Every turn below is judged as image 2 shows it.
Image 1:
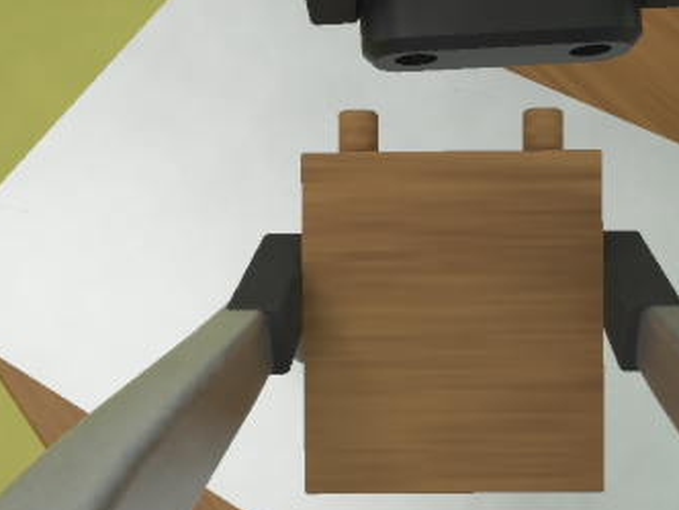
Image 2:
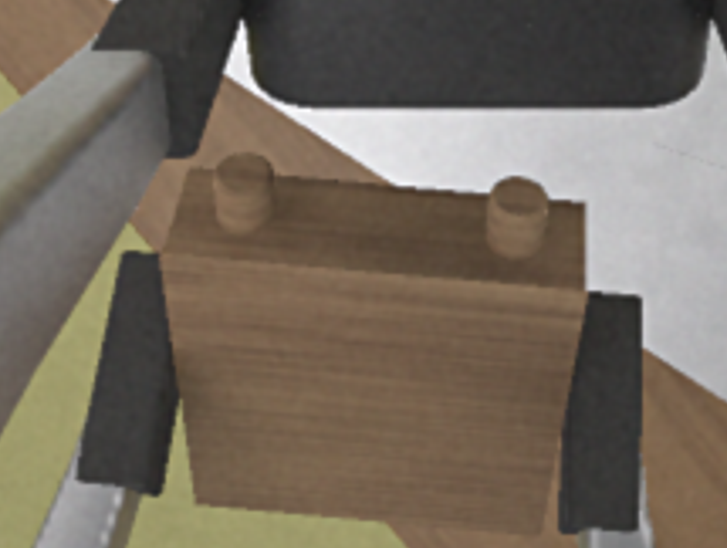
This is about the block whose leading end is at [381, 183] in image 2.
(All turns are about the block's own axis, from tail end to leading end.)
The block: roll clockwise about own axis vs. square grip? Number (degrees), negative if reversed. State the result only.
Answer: 0
